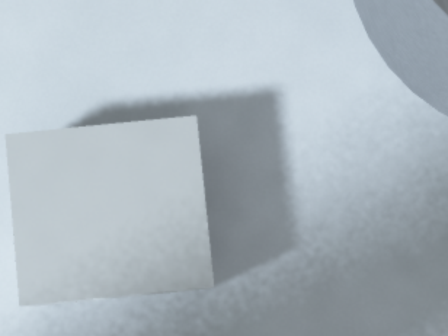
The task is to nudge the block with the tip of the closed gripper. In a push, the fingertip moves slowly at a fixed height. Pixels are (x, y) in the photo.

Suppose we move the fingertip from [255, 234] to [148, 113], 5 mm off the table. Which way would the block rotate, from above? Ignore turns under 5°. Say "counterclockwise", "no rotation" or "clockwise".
counterclockwise
